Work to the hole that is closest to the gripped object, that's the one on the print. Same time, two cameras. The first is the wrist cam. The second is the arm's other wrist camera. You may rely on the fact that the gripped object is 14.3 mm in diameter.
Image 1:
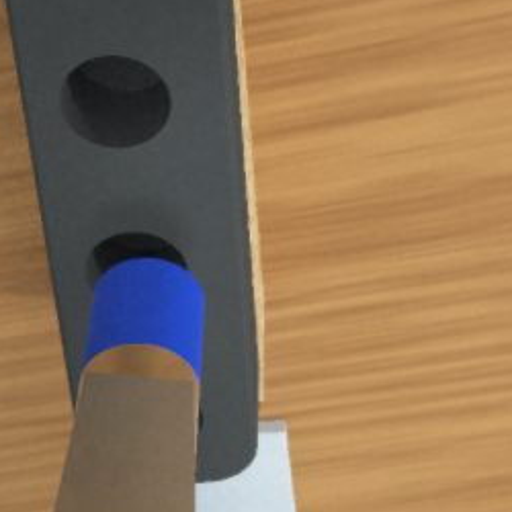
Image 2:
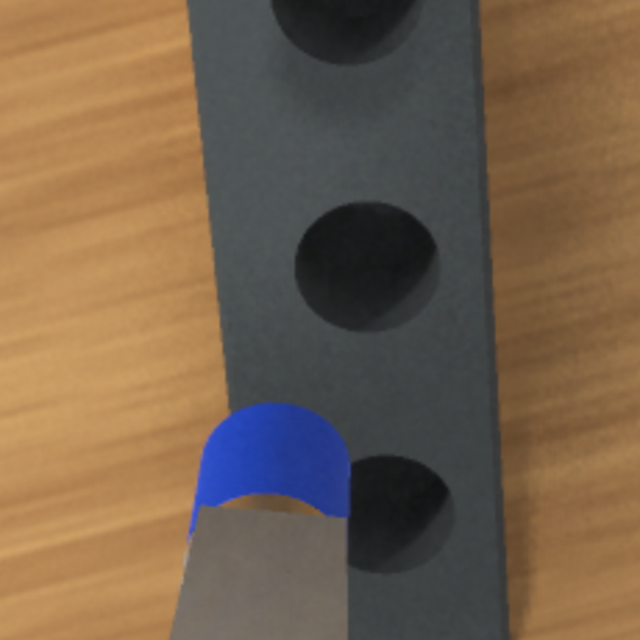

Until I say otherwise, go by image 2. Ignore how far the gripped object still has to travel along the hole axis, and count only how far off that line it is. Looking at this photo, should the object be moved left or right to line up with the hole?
It should be moved right.
